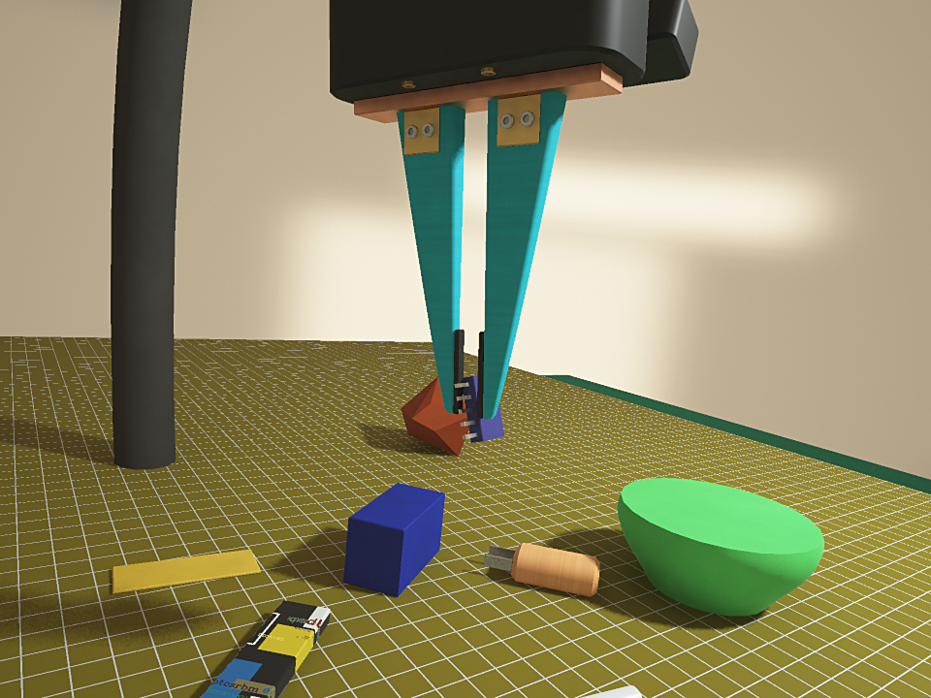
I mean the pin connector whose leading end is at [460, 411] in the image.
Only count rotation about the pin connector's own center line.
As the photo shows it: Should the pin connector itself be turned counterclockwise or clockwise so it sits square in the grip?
Clockwise
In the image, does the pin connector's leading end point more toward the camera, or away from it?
Toward
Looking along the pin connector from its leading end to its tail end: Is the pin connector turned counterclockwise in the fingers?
Yes
